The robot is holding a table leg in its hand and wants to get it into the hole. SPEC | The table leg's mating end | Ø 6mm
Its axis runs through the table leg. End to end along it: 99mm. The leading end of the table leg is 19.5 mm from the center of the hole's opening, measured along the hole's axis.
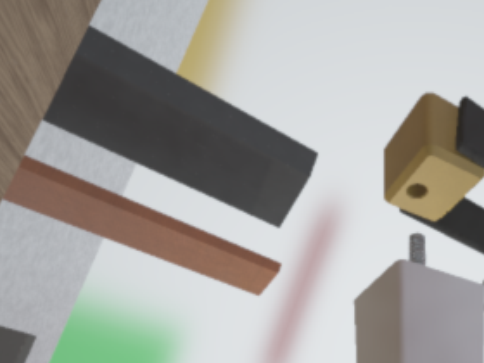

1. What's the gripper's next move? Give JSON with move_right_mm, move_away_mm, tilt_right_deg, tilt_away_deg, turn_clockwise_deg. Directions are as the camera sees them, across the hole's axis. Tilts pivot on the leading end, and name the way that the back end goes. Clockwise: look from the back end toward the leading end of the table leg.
{"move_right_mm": 0.3, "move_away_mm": 0.1, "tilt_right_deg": 0, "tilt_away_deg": 0, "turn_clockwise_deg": 0}
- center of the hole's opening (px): (417, 191)
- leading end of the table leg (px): (417, 237)
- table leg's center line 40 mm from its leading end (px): (418, 344)
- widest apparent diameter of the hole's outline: 20 px
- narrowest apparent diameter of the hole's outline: 14 px
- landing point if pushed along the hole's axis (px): (416, 191)
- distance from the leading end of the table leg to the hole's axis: 0 mm
